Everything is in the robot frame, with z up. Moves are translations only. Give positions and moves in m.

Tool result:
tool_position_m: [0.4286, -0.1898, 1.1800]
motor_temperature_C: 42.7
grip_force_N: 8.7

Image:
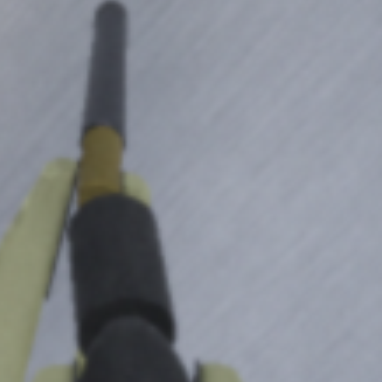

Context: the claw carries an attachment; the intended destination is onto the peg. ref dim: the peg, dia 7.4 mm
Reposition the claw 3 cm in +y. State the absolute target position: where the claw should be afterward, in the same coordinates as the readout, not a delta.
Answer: [0.4286, -0.1598, 1.1800]
